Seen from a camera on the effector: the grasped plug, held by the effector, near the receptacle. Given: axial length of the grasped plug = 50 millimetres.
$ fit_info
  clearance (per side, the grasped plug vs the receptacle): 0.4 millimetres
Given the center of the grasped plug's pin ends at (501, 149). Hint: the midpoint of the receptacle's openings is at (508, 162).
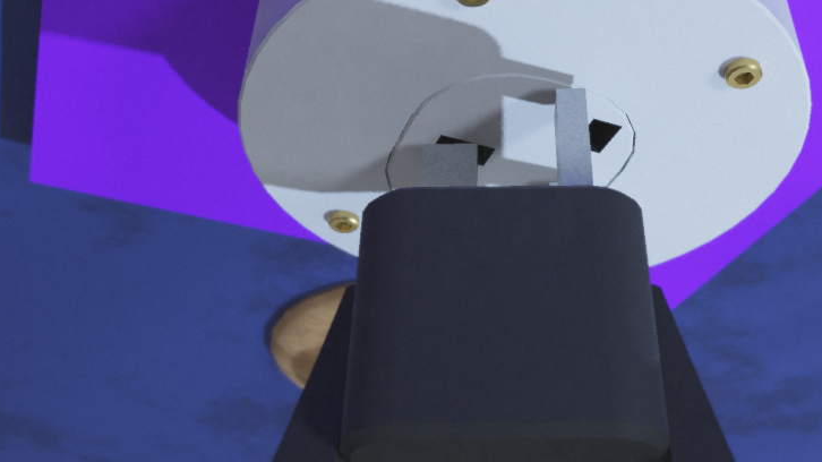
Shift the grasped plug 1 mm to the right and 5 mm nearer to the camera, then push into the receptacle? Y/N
No. That move goes the wrong way. Turn the grasped plug 24° clockwise, as seen from its tail end. Shift the grasped plug 1 mm to the right and 5 mm further from the camera. Then guide it straight in.
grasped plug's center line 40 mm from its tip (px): (504, 410)
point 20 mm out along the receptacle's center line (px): (510, 276)
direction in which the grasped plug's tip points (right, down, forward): [-0.01, -0.79, 0.61]
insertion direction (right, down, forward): [-0.01, -0.79, 0.61]
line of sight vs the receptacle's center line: 54°
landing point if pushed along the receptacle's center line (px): (500, 141)
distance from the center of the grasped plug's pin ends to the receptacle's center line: 5 mm
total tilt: 0°
